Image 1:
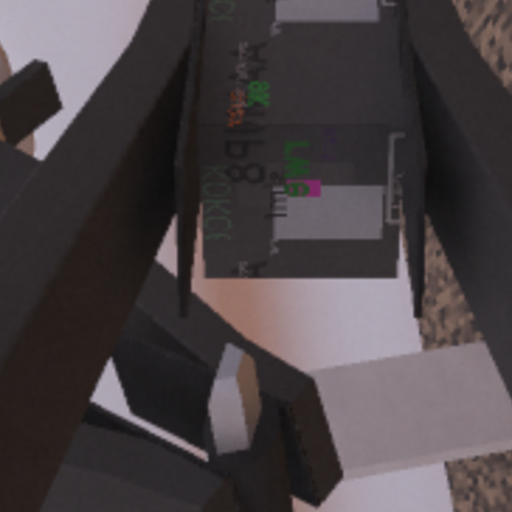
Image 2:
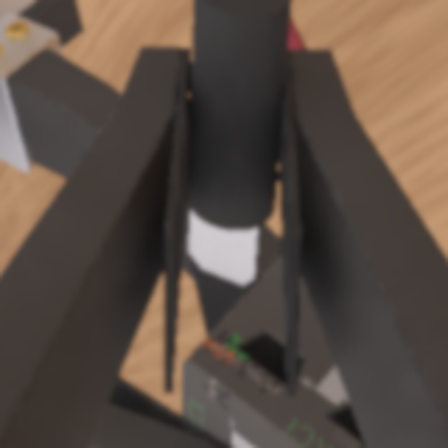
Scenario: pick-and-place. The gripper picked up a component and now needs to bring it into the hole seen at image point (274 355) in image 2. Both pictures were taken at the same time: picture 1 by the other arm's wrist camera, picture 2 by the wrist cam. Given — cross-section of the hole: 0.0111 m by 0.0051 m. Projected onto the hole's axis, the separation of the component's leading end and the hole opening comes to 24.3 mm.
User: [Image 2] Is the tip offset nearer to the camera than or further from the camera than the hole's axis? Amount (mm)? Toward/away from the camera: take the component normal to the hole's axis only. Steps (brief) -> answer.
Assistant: Image 2: tip at (226, 269), hole at (274, 355)
Image 1: tip at (230, 362), hole at (279, 217)
Let g be the gap along the axis, d the offset away from image 2's camera, and s the offset to the right in image 2
s ≈ -7.6 mm
In image 2 it looks 10.4 mm out along the axis: 0.55 g + 0.84 d + 0.02 s = 10.4
In image 1 it looks -7.1 mm across the axis (right is positive): 0.8 d + 0.61 s = -7.1
Solving: g = 23.9 mm, d = -3.1 mm
So: 3.1 mm nearer
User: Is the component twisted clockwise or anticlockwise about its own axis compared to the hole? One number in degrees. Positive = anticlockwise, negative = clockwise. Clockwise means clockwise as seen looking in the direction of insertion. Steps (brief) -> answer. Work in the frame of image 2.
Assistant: Across its tip, its midline runs from (207, 261) to (246, 278)
Matched to the hole, that would run from (209, 258) to (243, 281)
So it's rolled about 14° anticlockwise
So: 14
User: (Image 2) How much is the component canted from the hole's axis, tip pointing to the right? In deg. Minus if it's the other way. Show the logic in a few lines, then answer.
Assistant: Tip at (226, 269)
30 mm back along its center line: (236, 105)
If it were straight, that would be at (230, 123)
The difference has a component of 4.4 px to the right
At about 7.68 px/mm, that's 4.4 / 7.68 = 0.6 mm
Its tail end leans asin(0.6 / 30) = 1° that way, so its tip points to the left
So: -1
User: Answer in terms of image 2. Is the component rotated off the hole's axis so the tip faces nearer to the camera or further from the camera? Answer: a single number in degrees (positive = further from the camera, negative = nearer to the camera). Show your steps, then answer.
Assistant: If it were straight, the component would be seen about 36° from end-on
It's seen about 42° from end-on
Its tail end leans 42 - 36 = 6° further from the camera, so its tip points nearer to the camera
So: -6
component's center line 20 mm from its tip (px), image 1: (246, 455)
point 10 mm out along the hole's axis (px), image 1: (279, 268)
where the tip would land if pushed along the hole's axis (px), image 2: (224, 372)
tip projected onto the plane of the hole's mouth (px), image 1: (225, 243)
